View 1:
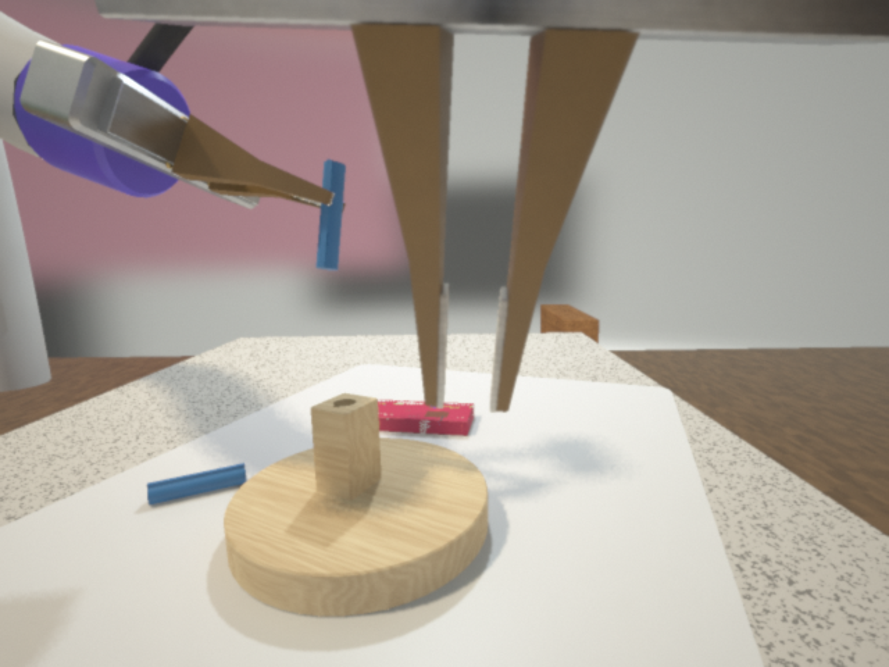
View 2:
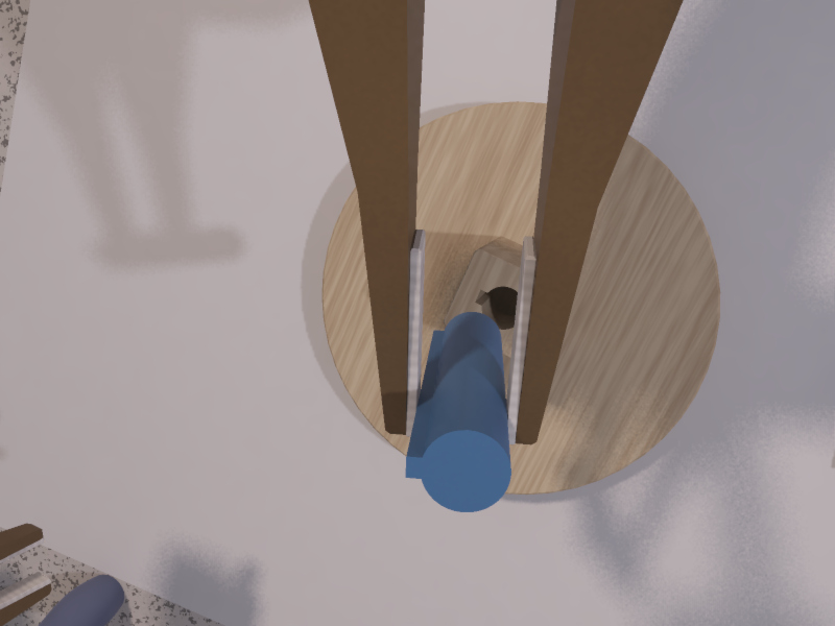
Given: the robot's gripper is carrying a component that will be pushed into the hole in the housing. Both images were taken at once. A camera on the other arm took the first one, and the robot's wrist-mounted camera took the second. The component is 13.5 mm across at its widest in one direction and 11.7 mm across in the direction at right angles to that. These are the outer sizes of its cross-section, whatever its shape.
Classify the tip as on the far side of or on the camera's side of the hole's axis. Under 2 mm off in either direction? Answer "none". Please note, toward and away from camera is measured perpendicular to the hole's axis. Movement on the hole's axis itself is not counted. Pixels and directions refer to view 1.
far side

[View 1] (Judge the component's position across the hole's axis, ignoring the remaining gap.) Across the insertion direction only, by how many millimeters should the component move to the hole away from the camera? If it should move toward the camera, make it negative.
-5 mm
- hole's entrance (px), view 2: [503, 308]
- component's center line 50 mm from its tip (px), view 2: [466, 451]
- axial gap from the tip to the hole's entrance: 74 mm
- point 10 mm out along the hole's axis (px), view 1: [343, 385]

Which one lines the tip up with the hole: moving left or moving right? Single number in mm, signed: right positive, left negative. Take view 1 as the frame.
5

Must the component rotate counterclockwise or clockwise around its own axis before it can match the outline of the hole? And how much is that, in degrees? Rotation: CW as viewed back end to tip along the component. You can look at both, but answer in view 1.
clockwise, 20°

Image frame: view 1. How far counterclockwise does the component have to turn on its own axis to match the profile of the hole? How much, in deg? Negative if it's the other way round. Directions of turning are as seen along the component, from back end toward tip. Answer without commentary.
-20
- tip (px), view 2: [471, 339]
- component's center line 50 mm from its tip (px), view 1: [334, 175]

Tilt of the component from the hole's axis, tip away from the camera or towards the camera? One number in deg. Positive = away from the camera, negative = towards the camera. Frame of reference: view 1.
-7

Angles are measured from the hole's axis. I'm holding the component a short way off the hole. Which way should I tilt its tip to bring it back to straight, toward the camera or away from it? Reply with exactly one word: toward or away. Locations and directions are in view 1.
away
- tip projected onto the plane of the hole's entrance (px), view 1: [335, 400]
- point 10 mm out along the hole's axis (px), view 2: [498, 314]
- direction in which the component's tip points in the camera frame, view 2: [0.07, -0.27, 0.96]
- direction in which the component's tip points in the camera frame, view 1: [-0.08, 1.00, 0.03]
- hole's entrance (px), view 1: [344, 402]
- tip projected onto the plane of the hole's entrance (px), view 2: [515, 287]

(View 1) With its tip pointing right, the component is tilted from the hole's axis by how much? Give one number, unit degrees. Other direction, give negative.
-8

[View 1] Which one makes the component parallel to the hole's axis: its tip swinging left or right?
right
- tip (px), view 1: [327, 269]
